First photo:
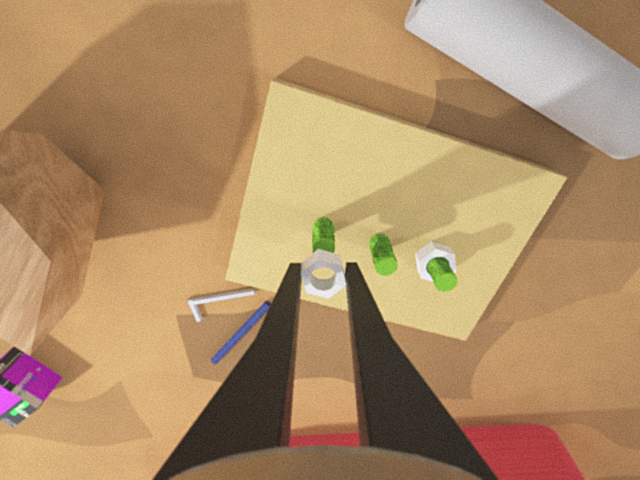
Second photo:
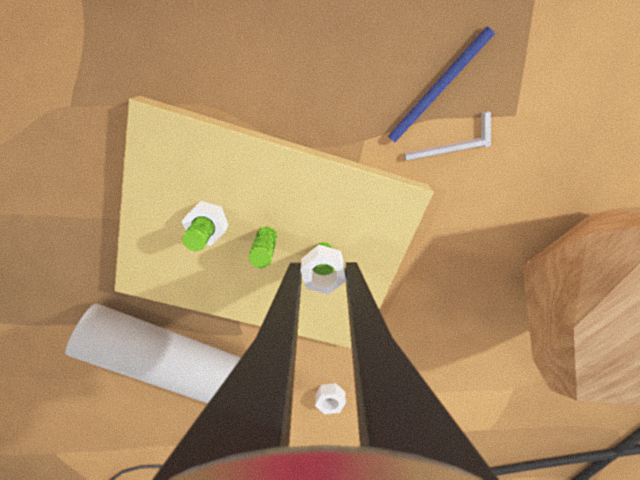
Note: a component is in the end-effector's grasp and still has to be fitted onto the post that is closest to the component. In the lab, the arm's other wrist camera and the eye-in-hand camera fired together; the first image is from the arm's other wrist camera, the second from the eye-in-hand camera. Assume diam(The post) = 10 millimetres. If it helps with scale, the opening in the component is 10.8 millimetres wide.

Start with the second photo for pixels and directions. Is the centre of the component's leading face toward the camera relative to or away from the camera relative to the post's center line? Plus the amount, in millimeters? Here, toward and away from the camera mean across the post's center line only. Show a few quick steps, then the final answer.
The second photo: leading end at (323, 264), post at (323, 275)
The first photo: leading end at (323, 268), post at (323, 249)
Let g be the gap along the axis, d the offset away from the second photo's camera, and s the offset to the right in the second photo
s ≈ 0.1 mm
In the second photo it looks -4.6 mm out along the axis: 0.53 g + 0.85 d = -4.6
In the first photo it looks 7.7 mm out along the axis: 0.47 g - 0.88 d = 7.7
Solving: g = 2.9 mm, d = -7.2 mm
Final answer: Toward, 7.2 mm
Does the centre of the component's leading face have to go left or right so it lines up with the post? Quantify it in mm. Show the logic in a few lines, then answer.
Leading end at (323, 264), post at (323, 275)
Gap along the axis ≈ 2.8 mm
Pushed straight on, it lands at (323, 260)
Its miss has a component of 0.2 px right
Scale that way ≈ 2.39 px/mm
Offset = 0.2 / 2.39 = 0.1 mm
Final answer: Left, 0.1 mm
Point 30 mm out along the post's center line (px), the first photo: (323, 291)
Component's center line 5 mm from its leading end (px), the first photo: (323, 274)
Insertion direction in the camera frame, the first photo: [0.00, -0.45, 0.89]
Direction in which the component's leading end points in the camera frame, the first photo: [0.00, -0.45, 0.89]
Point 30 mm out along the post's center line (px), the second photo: (323, 321)
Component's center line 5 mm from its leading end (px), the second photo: (323, 270)
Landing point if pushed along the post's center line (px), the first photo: (323, 264)
